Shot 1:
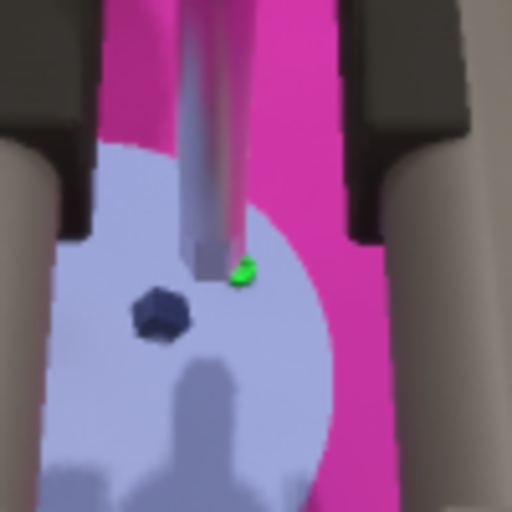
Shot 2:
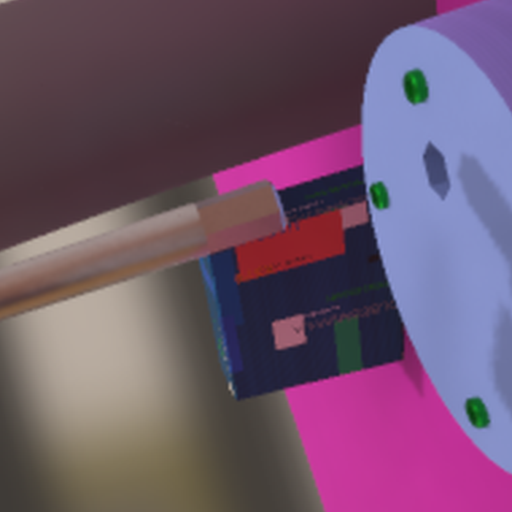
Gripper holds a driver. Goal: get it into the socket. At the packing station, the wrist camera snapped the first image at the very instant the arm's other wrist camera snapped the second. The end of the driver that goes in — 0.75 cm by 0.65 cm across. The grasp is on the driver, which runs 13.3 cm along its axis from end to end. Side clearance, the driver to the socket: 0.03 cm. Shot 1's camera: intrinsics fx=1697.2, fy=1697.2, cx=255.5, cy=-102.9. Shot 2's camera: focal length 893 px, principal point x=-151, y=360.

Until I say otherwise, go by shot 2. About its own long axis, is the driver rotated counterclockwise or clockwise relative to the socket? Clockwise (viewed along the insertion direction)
counterclockwise
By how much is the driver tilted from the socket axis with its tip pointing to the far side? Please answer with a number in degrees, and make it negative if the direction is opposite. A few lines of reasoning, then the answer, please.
If it were straight, the driver would be seen about 79° from end-on
It's seen about 83° from end-on
Its rear end leans 83 - 79 = 4° to the far side, so its tip points to the near side
So: -4
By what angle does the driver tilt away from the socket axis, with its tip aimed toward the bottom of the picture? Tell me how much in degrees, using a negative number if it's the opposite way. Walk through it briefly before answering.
Tip at x=277, y=203
30 mm back along its center line: x=61, y=274
If it were straight, that would be at x=58, y=269
The difference has a component of 5.8 px toward the bottom of the picture
At about 6.91 px/mm, that's 5.8 / 6.91 = 0.8 mm
Its rear end leans asin(0.8 / 30) = 2° that way, so its tip points toward the top of the picture
So: -2
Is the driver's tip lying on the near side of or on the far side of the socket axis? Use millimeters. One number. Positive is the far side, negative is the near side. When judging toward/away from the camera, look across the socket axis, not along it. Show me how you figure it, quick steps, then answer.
Shot 2: tip at x=277, y=203, socket at x=436, y=171
Shot 1: tip at x=211, y=256, socket at x=161, y=316
Let g be the gap along the axis, d the offset away from shot 2's camera, and s the offset downward in shot 2
s ≈ -1.9 mm
In shot 2 it looks 18.0 mm out along the axis: 0.95 g + 0.32 d = 18.0
In shot 1 it looks 5.0 mm across the axis (right is positive): -0.77 d - 0.63 s = 5.0
Solving: g = 20.6 mm, d = -4.9 mm
So: -4.9
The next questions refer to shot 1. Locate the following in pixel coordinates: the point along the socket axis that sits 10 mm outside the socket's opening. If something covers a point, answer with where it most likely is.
x=165, y=280
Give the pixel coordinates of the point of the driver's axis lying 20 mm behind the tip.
x=213, y=167
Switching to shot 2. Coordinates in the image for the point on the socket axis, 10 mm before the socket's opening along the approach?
x=355, y=195
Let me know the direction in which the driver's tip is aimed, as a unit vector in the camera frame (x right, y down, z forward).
[0.90, -0.29, -0.34]
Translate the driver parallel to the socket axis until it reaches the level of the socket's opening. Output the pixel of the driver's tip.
x=446, y=152
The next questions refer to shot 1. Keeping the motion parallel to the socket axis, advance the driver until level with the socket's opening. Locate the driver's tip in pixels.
x=200, y=332
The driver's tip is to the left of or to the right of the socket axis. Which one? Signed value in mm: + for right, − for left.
+5.1
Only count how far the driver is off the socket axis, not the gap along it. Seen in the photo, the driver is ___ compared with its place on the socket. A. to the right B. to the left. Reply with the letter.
A
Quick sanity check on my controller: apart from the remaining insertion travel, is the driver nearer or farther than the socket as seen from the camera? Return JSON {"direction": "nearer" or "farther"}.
{"direction": "nearer"}
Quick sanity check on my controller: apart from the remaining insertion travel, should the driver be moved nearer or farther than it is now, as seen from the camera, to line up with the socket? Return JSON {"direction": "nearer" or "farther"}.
{"direction": "farther"}
